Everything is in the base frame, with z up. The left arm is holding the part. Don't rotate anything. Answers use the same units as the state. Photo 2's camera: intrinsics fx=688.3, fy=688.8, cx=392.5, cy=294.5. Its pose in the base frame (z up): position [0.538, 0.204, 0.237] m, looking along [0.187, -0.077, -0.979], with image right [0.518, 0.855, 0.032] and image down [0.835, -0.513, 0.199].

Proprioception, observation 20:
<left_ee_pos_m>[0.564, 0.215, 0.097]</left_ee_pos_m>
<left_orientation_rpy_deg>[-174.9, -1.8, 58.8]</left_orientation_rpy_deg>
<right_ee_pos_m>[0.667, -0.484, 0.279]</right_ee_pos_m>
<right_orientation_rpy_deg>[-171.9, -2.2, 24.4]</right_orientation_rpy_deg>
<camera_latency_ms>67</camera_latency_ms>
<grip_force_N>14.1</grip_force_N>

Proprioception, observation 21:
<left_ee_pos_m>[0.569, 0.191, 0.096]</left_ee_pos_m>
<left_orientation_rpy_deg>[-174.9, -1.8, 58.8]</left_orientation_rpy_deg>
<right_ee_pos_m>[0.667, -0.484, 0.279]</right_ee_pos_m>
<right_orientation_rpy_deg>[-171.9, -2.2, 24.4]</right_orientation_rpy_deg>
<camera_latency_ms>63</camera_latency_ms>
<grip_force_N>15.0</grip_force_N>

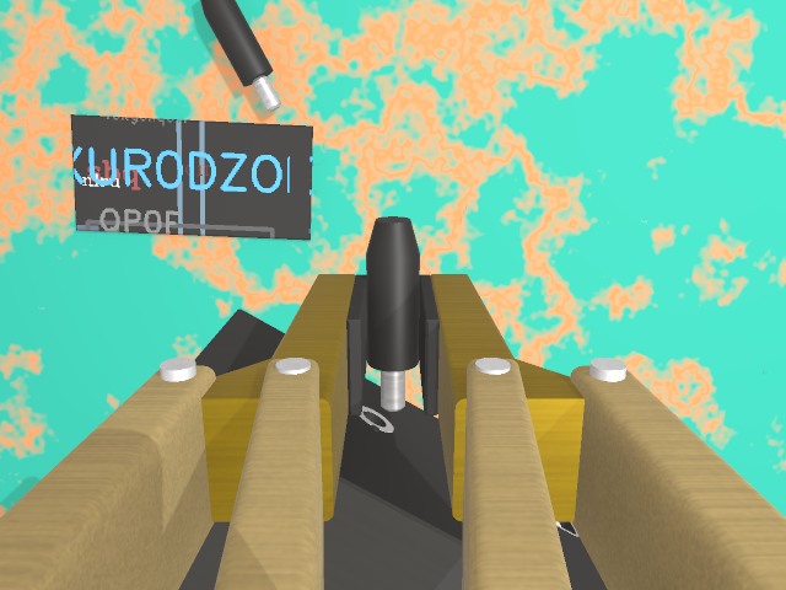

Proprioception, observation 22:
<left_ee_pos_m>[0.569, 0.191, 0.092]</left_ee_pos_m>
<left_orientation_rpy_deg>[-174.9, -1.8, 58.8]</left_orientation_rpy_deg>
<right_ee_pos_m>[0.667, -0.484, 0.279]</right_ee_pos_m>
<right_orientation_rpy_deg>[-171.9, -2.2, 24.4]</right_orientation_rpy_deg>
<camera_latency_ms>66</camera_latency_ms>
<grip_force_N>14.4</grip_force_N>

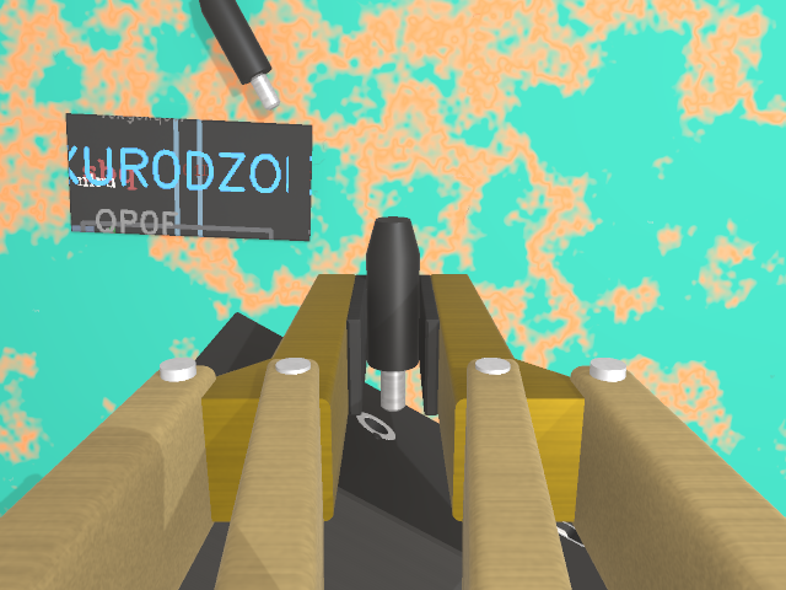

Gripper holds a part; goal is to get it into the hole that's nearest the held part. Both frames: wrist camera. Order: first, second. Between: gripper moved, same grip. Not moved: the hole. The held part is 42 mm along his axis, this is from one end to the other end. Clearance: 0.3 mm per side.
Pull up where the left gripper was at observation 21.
[0.569, 0.191, 0.096]

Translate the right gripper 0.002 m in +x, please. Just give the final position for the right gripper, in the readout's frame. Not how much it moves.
[0.669, -0.484, 0.279]
